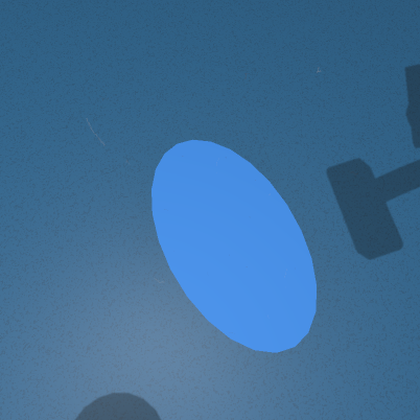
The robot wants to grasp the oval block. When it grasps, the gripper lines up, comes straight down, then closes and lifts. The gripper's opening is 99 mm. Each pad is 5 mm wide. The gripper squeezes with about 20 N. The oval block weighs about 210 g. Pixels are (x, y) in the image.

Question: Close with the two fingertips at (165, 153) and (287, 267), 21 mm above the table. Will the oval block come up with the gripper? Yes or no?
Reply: No
